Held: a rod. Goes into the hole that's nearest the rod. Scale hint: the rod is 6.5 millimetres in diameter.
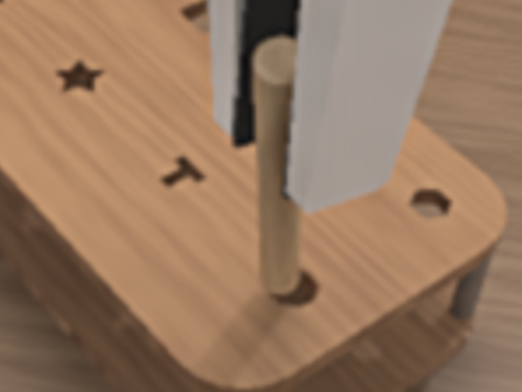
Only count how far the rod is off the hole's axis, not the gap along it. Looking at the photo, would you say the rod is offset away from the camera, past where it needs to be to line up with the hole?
No
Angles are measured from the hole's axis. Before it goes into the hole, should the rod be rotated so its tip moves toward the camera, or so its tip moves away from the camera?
It should be rotated so its tip moves toward the camera.
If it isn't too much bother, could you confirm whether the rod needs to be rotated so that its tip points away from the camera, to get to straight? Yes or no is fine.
No
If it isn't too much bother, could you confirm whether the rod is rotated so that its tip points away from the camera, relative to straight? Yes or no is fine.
Yes
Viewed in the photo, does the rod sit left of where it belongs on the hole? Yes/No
Yes
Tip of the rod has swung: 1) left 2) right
2
